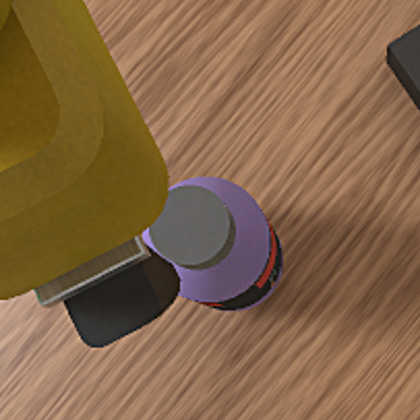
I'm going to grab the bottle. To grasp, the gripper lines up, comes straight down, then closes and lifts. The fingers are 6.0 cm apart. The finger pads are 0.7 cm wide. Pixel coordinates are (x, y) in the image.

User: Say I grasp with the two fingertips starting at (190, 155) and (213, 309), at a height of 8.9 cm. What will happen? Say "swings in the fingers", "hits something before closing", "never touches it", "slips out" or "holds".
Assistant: holds
